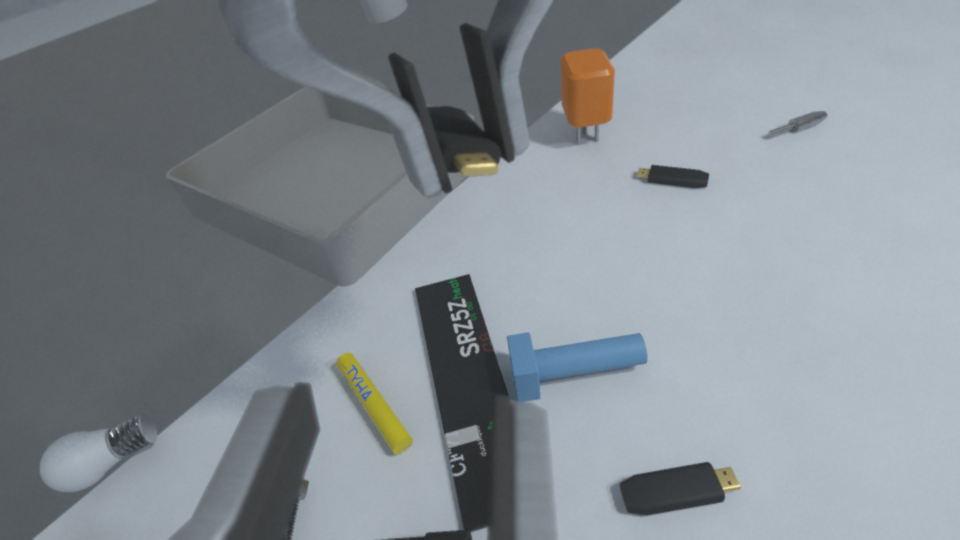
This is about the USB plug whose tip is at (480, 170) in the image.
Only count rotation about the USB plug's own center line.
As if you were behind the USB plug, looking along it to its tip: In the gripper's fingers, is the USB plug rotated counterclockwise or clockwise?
counterclockwise
